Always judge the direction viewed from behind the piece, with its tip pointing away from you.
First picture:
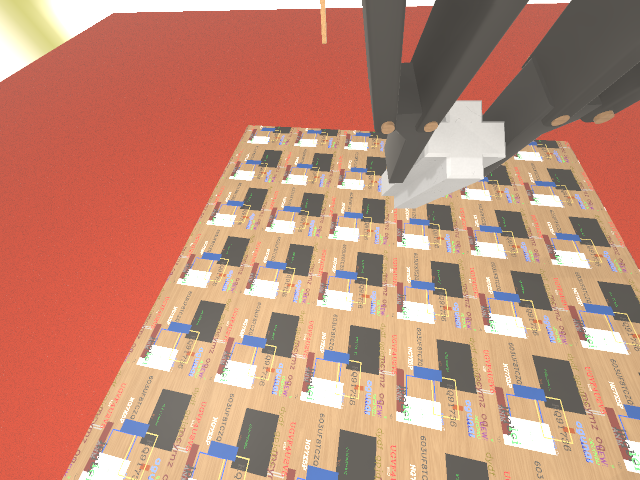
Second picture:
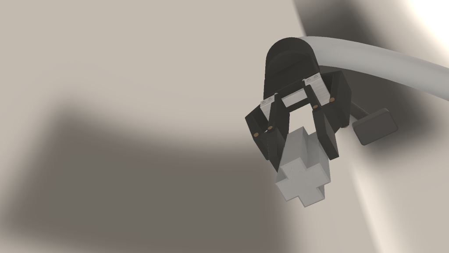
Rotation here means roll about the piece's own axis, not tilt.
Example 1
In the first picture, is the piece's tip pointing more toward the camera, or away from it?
away

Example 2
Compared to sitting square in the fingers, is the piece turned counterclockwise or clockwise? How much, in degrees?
clockwise, 3 degrees
